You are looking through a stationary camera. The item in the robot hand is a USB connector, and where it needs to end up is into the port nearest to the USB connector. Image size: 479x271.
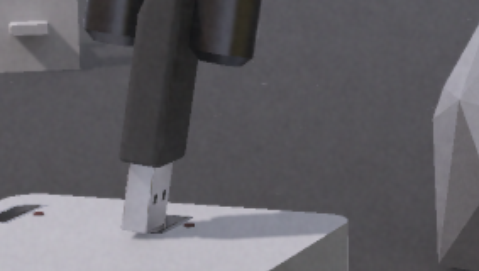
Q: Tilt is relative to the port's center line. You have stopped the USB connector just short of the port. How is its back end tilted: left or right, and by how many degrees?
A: Right, 10°

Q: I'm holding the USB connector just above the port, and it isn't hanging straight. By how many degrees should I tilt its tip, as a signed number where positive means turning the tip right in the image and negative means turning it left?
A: 10°

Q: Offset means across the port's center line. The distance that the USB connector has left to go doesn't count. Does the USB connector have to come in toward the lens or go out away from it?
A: out

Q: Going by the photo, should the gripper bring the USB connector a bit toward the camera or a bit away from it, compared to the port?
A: A bit away from the camera, 6 mm.

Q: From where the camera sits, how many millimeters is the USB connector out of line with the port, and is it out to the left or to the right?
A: 3 mm, to the left
